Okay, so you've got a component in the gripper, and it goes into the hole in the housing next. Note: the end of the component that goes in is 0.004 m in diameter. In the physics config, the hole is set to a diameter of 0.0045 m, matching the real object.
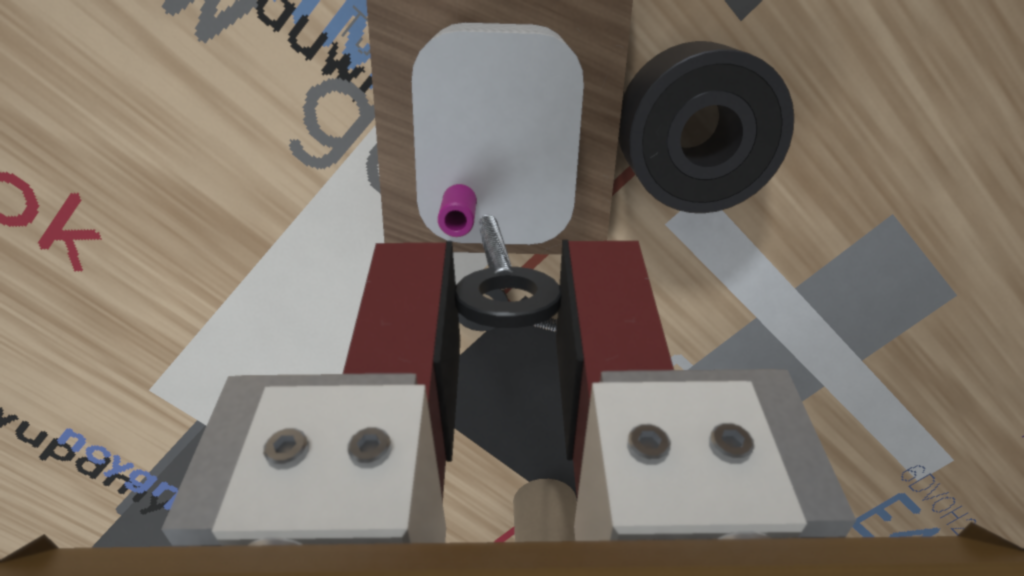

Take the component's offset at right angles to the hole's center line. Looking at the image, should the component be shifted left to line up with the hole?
Yes

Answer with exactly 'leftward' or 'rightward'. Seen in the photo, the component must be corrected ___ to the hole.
leftward

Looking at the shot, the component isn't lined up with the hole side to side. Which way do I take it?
Left

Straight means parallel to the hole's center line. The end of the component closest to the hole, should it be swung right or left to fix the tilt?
It should be swung right.

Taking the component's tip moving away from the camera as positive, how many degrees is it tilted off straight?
2°

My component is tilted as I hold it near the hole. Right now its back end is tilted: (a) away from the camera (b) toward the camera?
b
